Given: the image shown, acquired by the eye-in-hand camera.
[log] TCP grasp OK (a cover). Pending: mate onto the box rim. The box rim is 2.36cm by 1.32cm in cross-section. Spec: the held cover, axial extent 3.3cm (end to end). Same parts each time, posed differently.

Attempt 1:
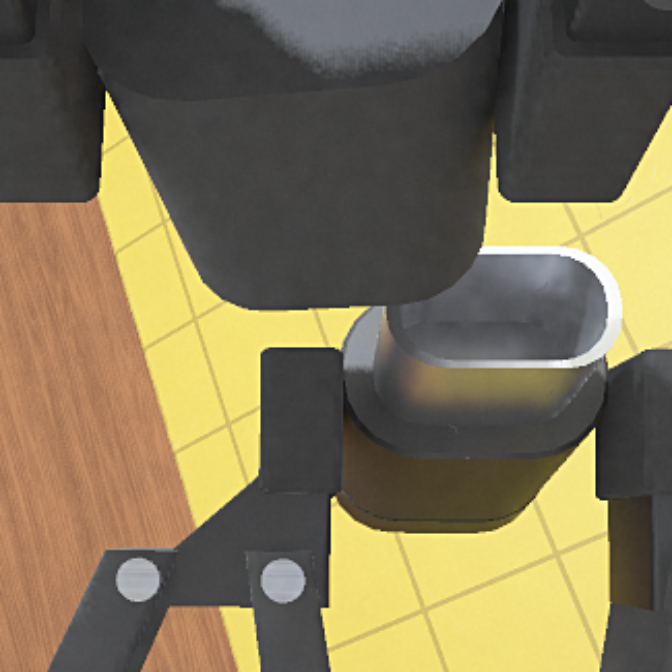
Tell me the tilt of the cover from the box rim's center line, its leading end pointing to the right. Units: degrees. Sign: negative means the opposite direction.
7

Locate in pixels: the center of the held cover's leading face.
[334, 224]

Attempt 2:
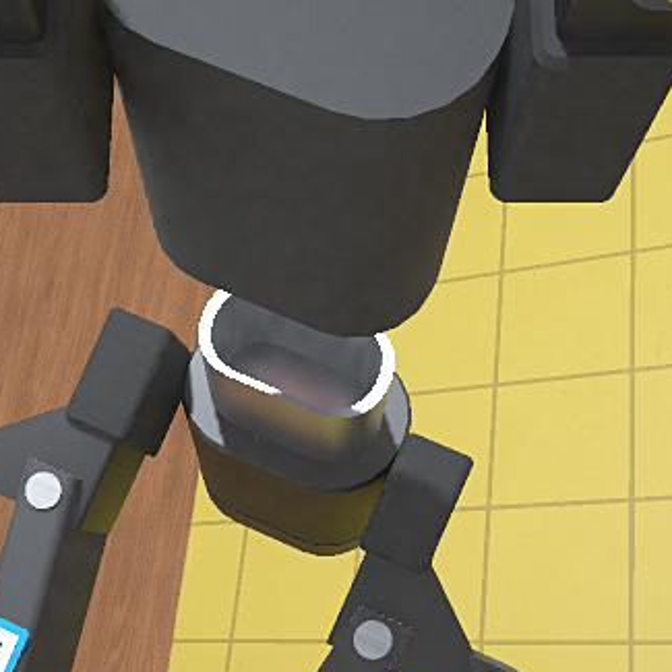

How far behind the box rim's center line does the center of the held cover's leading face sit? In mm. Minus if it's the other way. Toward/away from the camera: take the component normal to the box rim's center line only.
0

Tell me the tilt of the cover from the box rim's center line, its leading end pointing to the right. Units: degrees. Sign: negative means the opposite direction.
0

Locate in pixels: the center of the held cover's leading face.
[297, 230]

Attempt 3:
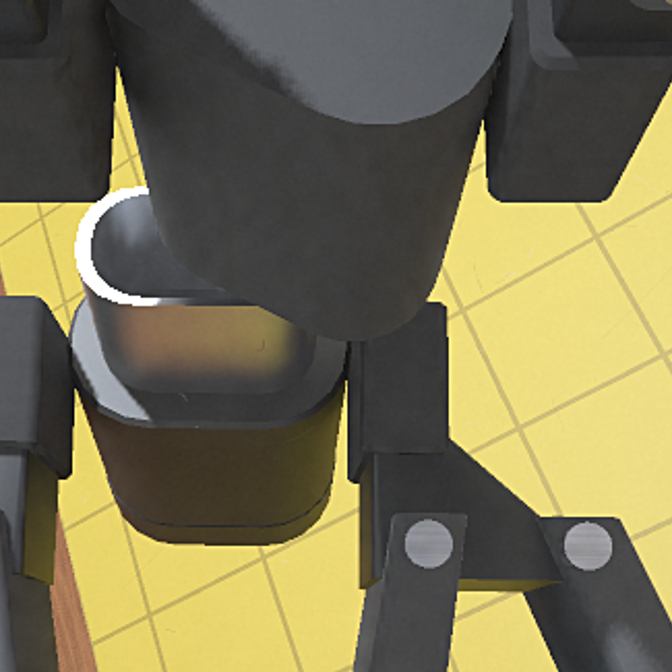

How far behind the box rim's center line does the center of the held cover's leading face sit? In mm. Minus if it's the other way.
0

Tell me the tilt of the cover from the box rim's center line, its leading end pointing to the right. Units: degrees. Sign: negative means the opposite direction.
2

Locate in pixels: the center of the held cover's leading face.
[297, 230]

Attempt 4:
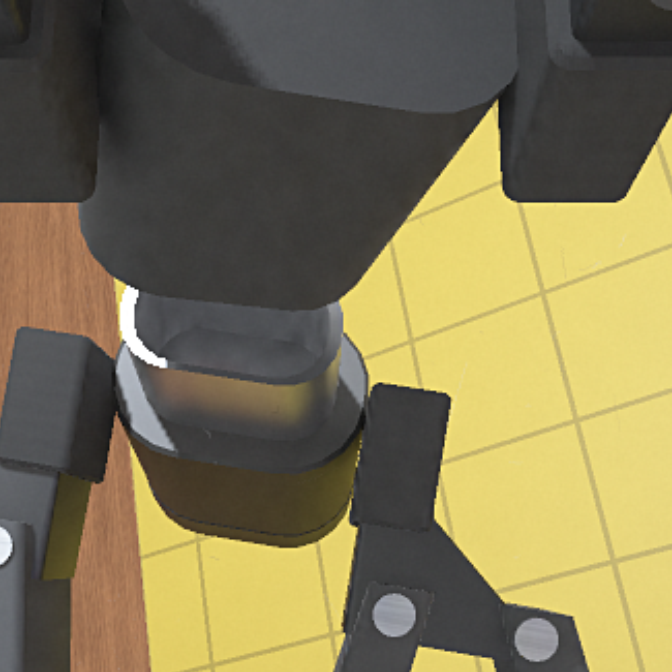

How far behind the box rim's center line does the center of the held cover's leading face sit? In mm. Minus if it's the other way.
3

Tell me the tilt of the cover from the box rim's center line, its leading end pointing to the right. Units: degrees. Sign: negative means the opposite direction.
-14

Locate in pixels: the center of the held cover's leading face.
[228, 219]

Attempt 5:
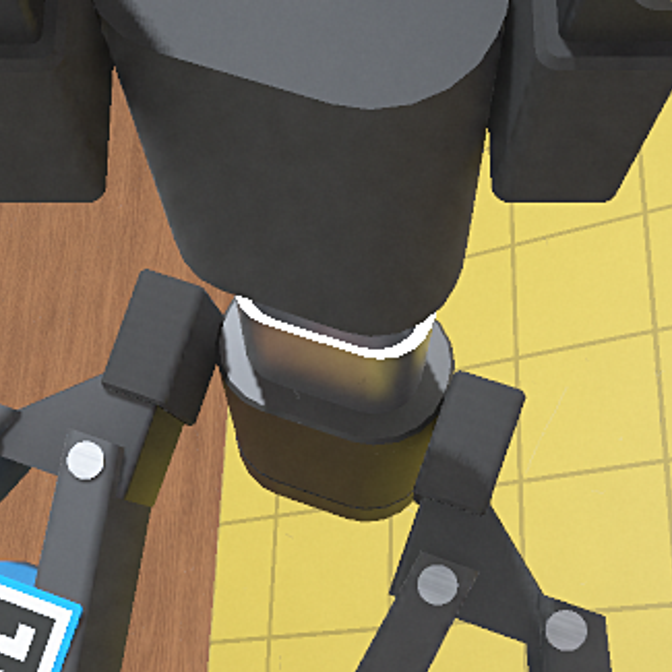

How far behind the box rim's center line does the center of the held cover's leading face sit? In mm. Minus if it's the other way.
-6

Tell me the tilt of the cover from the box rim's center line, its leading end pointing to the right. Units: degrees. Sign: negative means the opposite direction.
2

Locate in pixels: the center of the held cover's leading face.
[317, 233]

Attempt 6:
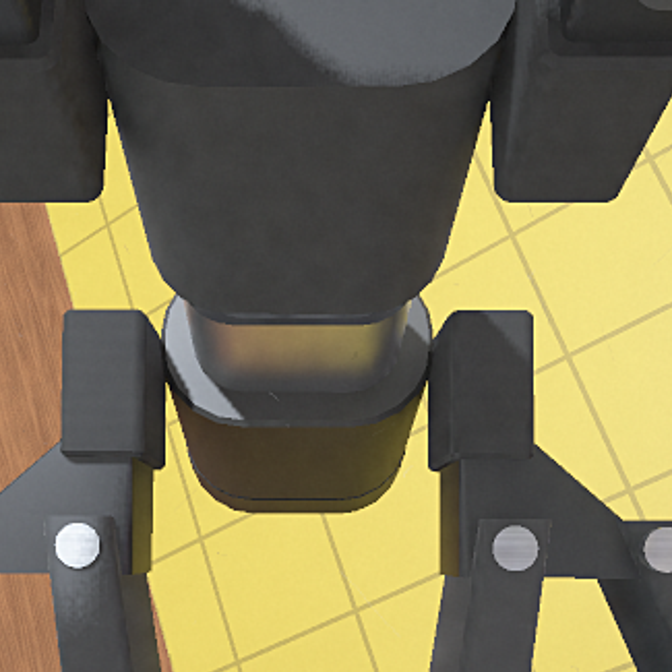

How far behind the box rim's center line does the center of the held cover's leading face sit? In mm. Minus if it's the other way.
0

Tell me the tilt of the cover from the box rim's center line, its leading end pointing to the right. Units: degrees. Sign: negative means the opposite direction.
0

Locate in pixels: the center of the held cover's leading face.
[297, 230]

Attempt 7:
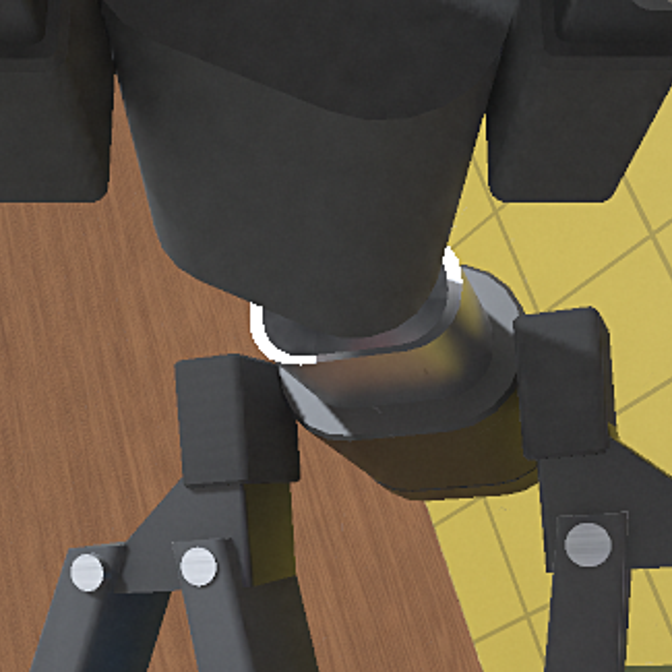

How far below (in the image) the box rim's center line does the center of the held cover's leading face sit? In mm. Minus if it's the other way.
0

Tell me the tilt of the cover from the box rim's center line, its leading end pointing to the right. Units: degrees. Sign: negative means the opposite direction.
-20

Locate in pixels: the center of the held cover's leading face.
[297, 230]

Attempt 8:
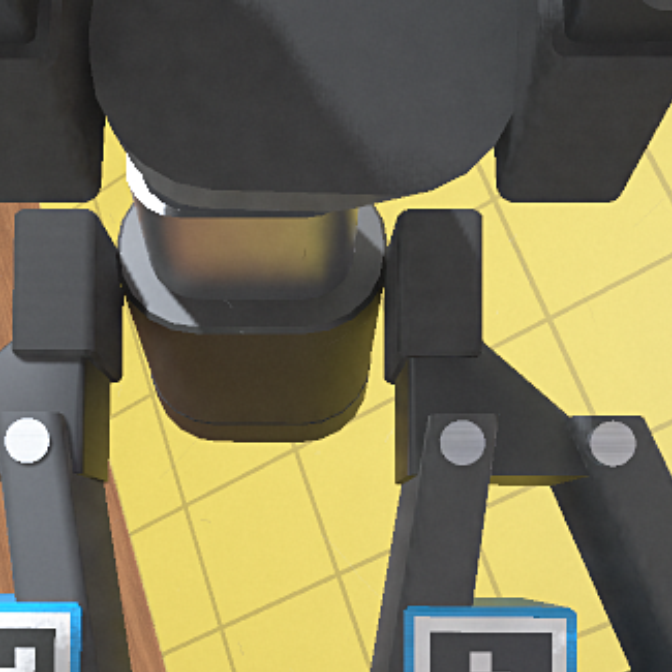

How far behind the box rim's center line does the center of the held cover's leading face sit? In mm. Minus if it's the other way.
0

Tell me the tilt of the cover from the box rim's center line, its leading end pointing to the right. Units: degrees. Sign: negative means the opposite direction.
-4

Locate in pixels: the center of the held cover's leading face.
[269, 115]
